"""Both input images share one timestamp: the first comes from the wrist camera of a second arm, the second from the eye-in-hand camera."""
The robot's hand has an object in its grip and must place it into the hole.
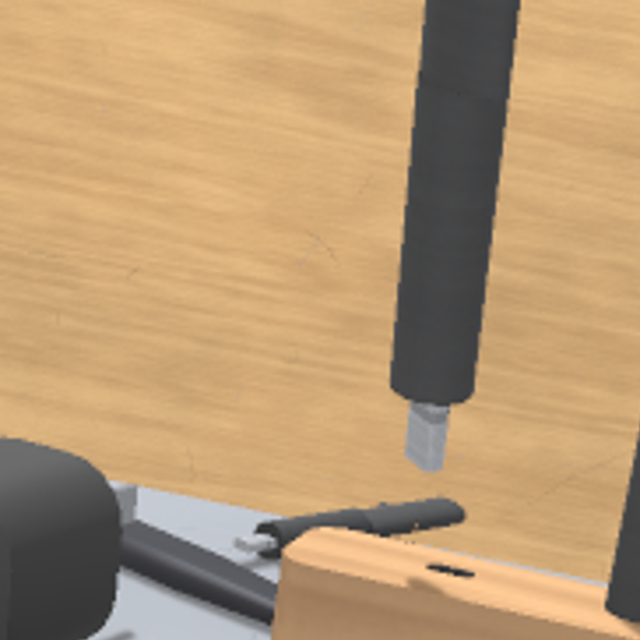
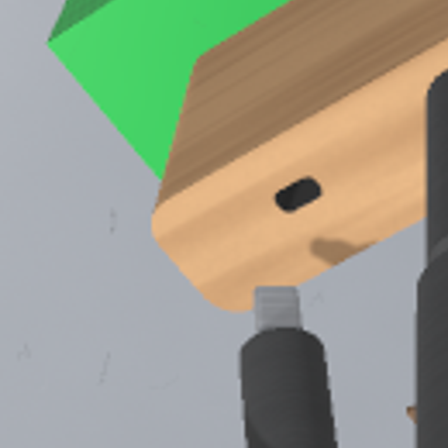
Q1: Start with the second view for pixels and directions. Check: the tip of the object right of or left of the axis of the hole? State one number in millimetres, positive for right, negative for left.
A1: -1.0
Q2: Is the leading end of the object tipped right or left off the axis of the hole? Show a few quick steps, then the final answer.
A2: Leading end at (275, 293)
10 mm back along its center line: (283, 373)
If it were straight, that would be at (266, 357)
The difference has a component of 19.0 px right
At about 10.95 px/mm, that's 19.0 / 10.95 = 1.7 mm
Its back end leans asin(1.7 / 10) = 10° that way, so its leading end points left
Final answer: left
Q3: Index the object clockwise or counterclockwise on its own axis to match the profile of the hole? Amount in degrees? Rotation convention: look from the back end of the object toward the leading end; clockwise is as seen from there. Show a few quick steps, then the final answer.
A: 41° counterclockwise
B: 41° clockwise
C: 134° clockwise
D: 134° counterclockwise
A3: Across its leading end, its midline runs from (252, 292) to (297, 293)
Matched to the hole, that would run from (257, 302) to (293, 283)
So it's rolled about 41° clockwise
Final answer: A
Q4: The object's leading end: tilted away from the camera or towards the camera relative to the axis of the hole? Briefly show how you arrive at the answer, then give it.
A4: Leading end at (275, 293)
10 mm back along its center line: (283, 373)
If it were straight, that would be at (266, 357)
The difference has a component of 16.0 px away from the camera
At about 8.51 px/mm, that's 16.0 / 8.51 = 1.9 mm
Its back end leans asin(1.9 / 10) = 11° that way, so its leading end points towards the camera
Final answer: towards
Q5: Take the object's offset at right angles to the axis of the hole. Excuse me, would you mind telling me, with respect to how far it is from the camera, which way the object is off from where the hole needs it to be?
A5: Too far from the camera
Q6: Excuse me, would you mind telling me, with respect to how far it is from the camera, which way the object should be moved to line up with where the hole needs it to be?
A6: Nearer the camera
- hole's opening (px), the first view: (450, 570)
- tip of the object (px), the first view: (423, 462)
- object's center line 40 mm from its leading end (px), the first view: (469, 30)
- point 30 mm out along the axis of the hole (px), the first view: (501, 263)
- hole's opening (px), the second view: (298, 194)
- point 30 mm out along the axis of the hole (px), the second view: (274, 384)
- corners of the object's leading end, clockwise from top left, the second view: (253, 284), (298, 285), (296, 301), (251, 300)
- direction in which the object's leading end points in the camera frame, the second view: [-0.13, -0.70, 0.71]
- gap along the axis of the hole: 10.7 mm
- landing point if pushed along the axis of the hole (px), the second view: (283, 231)
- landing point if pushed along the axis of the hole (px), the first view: (406, 568)
